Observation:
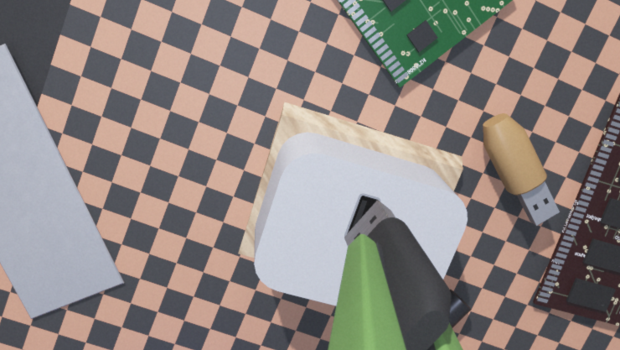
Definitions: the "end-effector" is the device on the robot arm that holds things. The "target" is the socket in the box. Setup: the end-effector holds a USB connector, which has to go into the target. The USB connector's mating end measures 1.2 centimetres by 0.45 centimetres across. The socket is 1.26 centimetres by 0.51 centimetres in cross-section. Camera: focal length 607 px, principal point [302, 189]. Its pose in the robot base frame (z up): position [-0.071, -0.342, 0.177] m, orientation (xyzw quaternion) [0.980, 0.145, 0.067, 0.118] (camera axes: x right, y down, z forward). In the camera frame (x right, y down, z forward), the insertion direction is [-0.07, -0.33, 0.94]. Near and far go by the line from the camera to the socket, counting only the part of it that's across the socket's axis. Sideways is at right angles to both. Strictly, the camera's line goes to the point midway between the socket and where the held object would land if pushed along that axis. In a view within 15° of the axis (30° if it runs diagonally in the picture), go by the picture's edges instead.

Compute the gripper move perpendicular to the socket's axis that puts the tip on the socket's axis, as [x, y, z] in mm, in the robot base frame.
[4.3, -5.8, -0.5]
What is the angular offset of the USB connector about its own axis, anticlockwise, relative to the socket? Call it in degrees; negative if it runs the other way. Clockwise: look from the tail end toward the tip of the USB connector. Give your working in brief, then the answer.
Across its tip, its midline runs from [350, 242] to [384, 204]
Matched to the socket, that would run from [358, 246] to [376, 200]
So it's rolled about 22° clockwise
So: -22
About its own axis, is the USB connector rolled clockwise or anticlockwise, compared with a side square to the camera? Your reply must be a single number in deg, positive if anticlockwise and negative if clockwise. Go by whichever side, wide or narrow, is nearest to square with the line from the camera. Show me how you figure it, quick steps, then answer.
Across its tip, its midline runs from [350, 242] to [384, 204]
Square to the camera, that would run from [344, 235] to [390, 212]
So it's rolled about 23° anticlockwise
So: 23
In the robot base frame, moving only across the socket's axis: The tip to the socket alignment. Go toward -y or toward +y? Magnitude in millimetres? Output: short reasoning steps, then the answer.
Move to the right ≈ -0.6 mm, along [0.75, 0.66, 0.06]
Move further from the camera ≈ 7.2 mm, along [0.66, -0.74, -0.07]
y: -0.6 × 0.66 + 7.2 × -0.74 = -5.7 mm
So: 5.7 mm -y
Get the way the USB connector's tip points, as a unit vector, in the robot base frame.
[-0.03, 0.09, -1.00]
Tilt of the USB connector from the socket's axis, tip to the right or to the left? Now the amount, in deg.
1° left
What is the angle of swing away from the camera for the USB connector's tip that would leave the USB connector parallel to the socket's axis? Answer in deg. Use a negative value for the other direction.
1
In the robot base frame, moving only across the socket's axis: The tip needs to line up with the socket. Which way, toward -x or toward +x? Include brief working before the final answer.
Move to the right ≈ -0.6 mm, along [0.75, 0.66, 0.06]
Move further from the camera ≈ 7.2 mm, along [0.66, -0.74, -0.07]
x: -0.6 × 0.75 + 7.2 × 0.66 = 4.3 mm
So: +x
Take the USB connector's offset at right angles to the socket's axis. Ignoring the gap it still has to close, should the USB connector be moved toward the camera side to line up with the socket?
No
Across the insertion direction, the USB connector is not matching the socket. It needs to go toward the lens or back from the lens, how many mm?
Back from the lens, 7.2 mm.
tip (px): [367, 224]
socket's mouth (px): [362, 218]
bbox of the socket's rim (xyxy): [345, 194, 379, 241]
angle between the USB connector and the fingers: 10°
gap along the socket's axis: 19.9 mm
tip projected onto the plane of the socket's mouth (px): [354, 194]
